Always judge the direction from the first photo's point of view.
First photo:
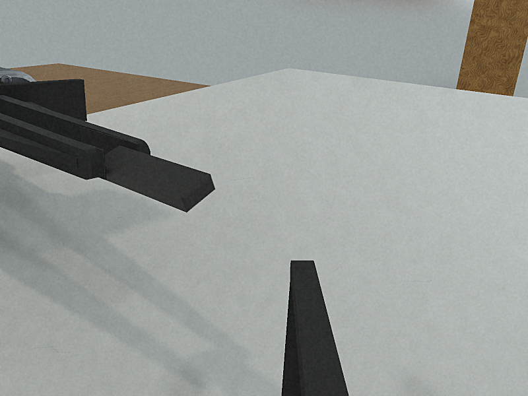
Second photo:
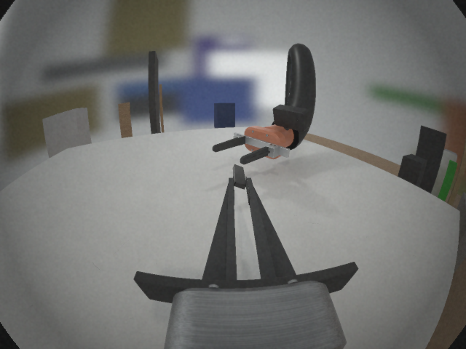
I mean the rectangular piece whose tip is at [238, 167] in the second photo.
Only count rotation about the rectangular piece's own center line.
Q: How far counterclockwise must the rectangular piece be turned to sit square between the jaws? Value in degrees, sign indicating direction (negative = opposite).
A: -22.1
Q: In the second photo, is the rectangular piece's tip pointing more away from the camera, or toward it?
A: away
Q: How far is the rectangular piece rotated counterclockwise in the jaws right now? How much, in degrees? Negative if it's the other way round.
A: 22.1
